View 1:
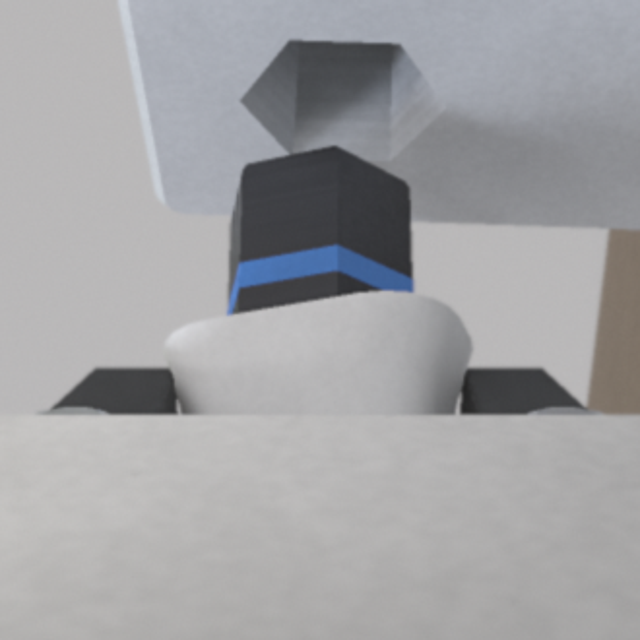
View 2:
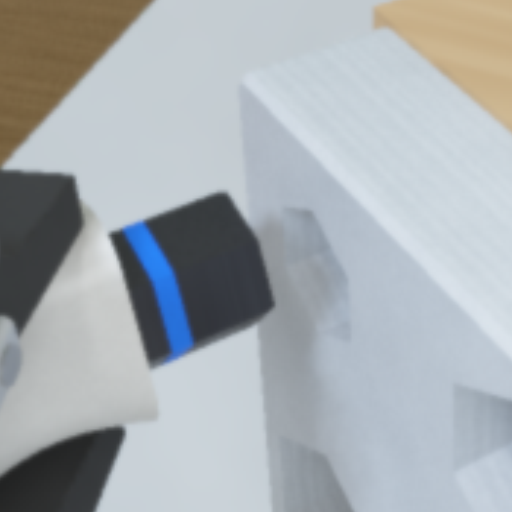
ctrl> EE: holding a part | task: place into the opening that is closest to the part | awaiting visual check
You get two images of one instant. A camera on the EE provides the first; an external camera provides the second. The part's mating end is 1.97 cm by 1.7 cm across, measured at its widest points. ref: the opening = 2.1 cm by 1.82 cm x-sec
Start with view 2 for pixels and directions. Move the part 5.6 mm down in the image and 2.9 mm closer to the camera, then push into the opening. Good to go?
No. Swing the part's back end 3 deg closer to the camera, pivoting on its tip. Turn it 19 deg clockwise, as seen from its back end. Then make that move, and guide it straight in.
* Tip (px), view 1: (318, 198)
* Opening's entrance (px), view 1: (342, 104)
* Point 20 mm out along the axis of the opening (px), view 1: (335, 273)
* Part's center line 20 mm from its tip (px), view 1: (318, 373)
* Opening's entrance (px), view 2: (315, 273)
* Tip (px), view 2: (244, 256)
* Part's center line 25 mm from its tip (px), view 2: (57, 331)
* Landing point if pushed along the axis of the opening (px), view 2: (294, 236)
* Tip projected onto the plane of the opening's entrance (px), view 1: (320, 140)
